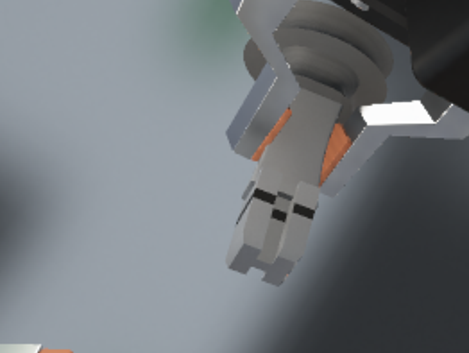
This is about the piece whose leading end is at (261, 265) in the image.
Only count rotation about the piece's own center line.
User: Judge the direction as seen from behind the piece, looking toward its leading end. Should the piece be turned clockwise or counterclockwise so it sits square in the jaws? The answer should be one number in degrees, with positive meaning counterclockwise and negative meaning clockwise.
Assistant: 18.9
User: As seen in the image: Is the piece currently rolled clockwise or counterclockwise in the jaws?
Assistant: counterclockwise
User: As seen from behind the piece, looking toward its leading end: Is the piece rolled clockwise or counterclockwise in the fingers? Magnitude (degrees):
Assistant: clockwise, 18.9°
